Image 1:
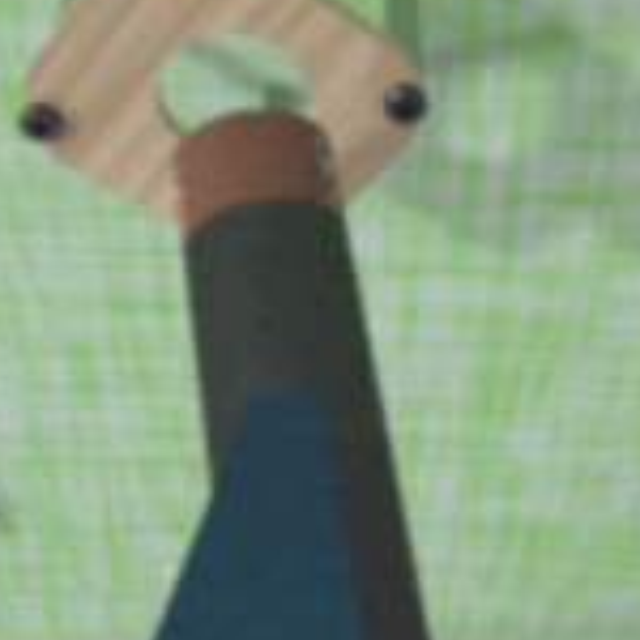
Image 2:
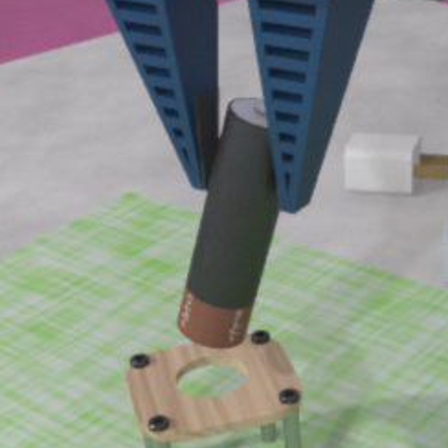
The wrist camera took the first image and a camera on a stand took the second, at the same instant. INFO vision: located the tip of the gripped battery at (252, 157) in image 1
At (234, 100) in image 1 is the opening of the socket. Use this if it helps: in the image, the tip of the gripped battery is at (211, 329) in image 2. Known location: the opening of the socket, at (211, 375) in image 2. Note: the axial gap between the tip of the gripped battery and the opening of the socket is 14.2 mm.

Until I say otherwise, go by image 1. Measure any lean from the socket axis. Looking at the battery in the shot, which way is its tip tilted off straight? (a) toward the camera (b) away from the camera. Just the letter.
a
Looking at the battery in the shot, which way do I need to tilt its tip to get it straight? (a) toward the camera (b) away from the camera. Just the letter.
b
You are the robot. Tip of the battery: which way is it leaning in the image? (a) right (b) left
b
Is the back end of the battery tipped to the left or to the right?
right
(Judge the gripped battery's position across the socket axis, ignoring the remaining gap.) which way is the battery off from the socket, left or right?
right
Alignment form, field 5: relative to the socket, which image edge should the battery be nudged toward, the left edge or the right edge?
Left edge
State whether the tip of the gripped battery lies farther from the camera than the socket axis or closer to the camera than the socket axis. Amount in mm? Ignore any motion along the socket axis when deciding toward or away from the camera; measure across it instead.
1.8 mm closer
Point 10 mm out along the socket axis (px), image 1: (229, 144)
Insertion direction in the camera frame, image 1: [-0.02, -0.69, 0.72]
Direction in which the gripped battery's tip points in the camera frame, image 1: [-0.19, -0.84, 0.51]
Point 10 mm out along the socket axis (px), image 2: (208, 347)
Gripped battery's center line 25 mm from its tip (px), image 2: (229, 257)
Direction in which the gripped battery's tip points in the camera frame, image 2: [-0.24, 0.83, 0.50]
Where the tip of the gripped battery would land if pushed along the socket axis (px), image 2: (215, 369)
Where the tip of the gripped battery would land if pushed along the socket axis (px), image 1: (258, 93)
